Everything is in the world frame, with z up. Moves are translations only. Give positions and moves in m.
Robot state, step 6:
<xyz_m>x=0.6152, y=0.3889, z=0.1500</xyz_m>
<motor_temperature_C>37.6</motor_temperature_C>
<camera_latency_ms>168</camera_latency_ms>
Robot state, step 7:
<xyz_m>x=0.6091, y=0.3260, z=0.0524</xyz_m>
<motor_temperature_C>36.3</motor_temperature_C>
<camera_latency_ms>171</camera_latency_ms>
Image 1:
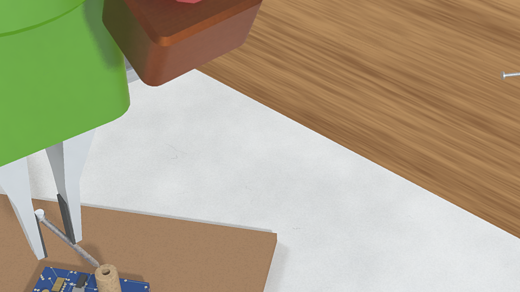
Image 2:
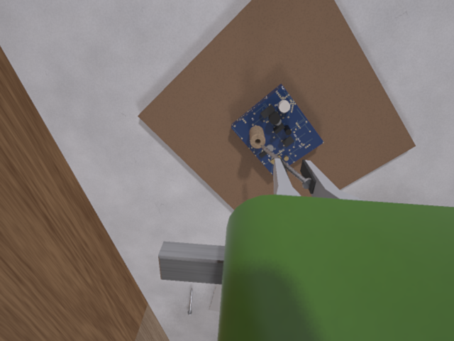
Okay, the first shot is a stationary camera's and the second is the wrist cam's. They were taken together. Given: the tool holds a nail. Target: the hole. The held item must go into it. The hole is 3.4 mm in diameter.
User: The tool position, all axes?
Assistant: x=0.6091, y=0.3260, z=0.0524
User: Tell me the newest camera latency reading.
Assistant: 171 ms
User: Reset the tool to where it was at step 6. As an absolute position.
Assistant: x=0.6152, y=0.3889, z=0.1500
